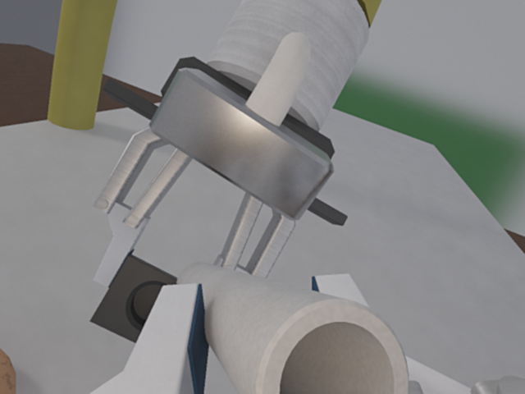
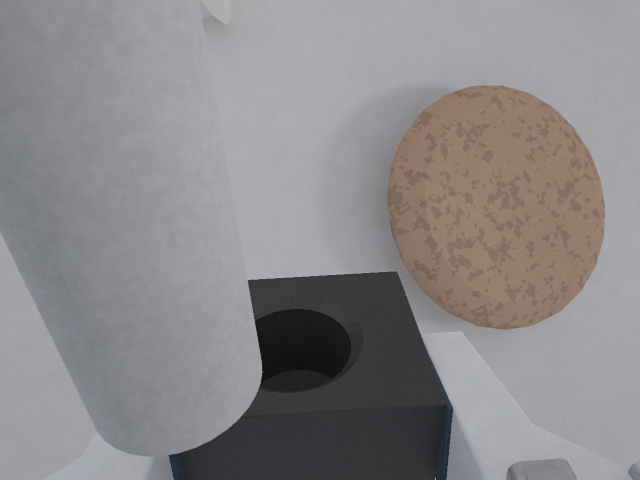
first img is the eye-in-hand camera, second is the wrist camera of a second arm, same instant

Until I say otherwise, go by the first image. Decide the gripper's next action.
Tilt the held tube's back end 2° left, pivoting on its leading end. Shift the held tube 20 mm left and 11 mm toward the bottom of the picture. Then guide it straight in.
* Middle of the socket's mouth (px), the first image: (152, 306)
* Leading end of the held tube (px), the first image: (198, 283)
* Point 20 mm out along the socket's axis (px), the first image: (150, 314)
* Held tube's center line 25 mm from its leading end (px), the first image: (206, 289)
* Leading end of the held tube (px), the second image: (179, 379)
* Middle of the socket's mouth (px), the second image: (292, 336)
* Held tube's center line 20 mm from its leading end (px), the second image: (132, 228)
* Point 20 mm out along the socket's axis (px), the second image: (284, 229)
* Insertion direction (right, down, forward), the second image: [0.03, 0.87, 0.50]
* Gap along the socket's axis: 12 mm
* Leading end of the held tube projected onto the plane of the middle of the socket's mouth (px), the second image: (195, 444)
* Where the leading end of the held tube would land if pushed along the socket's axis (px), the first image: (196, 281)
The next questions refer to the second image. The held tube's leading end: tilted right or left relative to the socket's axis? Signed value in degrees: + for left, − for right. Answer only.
-2
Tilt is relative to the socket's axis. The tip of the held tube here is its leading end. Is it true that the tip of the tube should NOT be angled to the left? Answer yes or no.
no
